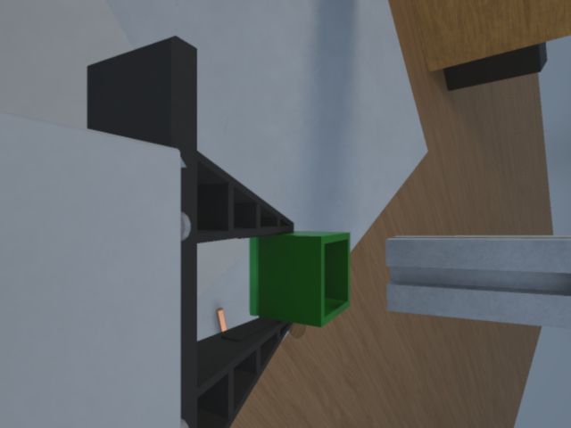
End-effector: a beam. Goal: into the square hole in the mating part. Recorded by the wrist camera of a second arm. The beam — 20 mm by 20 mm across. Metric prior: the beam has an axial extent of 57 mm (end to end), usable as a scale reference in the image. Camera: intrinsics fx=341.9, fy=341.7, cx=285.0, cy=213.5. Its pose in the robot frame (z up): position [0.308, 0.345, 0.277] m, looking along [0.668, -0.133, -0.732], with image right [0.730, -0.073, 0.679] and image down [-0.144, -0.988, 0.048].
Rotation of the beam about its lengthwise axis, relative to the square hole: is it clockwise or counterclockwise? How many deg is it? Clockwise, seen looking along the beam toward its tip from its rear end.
0°
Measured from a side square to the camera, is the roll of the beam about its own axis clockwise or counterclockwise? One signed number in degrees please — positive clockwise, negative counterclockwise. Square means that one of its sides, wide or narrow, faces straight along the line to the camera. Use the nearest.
-9
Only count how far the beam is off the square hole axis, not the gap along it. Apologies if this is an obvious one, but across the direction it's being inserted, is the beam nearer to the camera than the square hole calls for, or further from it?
further
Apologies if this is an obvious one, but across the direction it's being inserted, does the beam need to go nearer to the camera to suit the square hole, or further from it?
nearer
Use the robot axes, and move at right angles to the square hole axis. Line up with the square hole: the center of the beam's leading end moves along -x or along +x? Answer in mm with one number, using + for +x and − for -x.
-6.5
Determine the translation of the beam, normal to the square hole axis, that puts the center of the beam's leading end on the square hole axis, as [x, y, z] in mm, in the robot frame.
[-6.5, -0.8, 2.2]
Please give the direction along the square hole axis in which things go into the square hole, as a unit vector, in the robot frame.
[-0.32, 0.00, -0.95]
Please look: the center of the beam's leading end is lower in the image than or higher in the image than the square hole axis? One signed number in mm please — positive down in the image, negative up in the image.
-2.9
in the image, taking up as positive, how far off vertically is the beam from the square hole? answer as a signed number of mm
+2.9 mm
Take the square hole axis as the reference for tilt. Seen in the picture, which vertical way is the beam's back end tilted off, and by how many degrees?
Up, 2°
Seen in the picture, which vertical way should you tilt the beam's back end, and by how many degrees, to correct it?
Down, 2°
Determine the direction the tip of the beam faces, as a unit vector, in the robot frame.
[-0.34, -0.03, -0.94]
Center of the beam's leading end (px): [393, 270]
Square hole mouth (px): [337, 274]
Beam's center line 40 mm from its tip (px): [556, 277]
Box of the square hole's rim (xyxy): [324, 239, 348, 317]
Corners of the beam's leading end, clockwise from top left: [385, 239], [397, 235], [399, 295], [387, 310]
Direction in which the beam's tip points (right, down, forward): [-0.88, 0.03, 0.47]
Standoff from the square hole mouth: 15.6 mm
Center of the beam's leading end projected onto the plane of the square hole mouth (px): [344, 266]
